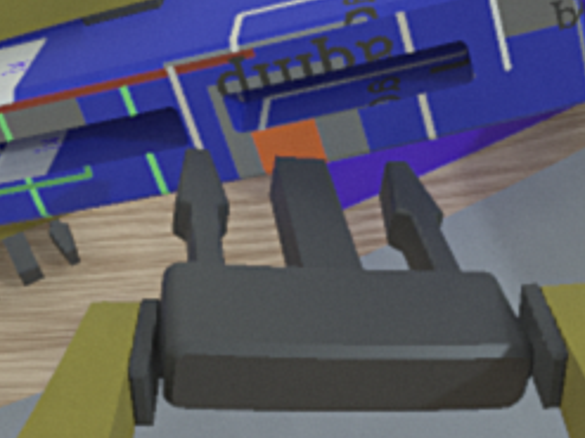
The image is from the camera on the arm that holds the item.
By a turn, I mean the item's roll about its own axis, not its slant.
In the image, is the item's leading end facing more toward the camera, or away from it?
Away

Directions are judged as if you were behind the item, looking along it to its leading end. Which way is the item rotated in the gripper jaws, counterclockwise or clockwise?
Clockwise

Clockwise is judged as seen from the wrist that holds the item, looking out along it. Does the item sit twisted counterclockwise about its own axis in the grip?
No

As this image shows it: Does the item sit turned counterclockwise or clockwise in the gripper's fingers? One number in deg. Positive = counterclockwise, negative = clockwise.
-9
